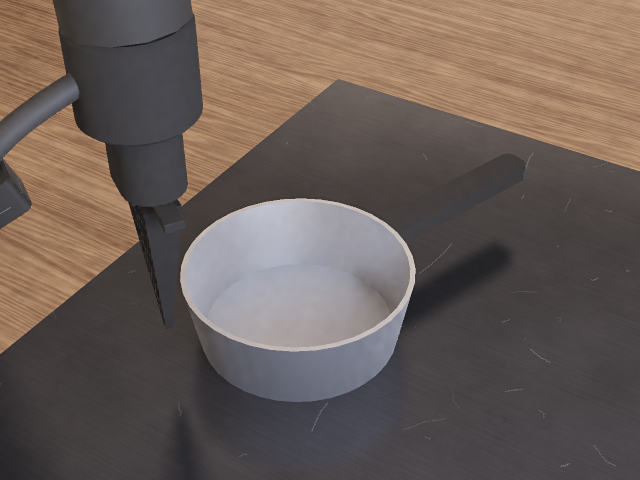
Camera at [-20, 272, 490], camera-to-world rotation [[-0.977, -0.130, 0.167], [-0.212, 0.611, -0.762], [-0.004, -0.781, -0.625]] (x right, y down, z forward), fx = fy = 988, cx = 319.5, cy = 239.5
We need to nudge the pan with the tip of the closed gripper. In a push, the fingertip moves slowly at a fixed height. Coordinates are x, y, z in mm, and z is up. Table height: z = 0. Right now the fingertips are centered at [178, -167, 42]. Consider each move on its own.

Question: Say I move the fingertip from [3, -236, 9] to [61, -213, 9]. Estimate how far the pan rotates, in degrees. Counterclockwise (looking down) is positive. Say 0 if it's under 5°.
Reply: -12

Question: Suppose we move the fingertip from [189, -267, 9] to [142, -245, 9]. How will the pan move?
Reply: It slides along with almost no turn.

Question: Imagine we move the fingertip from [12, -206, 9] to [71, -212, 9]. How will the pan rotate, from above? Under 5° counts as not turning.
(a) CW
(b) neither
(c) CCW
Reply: a

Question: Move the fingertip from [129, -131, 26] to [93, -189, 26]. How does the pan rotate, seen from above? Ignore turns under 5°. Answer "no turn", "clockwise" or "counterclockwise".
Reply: counterclockwise

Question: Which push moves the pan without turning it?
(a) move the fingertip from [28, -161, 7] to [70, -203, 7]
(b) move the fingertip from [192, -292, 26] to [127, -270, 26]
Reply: (a)

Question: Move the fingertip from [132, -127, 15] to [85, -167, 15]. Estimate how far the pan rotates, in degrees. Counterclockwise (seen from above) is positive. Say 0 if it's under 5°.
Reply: 17

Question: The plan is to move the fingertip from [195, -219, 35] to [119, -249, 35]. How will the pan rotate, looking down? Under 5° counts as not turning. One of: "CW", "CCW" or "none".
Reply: CW

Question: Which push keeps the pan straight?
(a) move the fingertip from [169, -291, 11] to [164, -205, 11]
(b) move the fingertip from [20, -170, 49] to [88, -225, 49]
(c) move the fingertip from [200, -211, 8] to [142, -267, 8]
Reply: (b)

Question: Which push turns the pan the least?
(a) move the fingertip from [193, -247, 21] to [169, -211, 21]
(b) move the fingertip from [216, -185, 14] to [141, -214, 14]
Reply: (b)

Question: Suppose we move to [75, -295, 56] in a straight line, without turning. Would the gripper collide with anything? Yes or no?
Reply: Yes
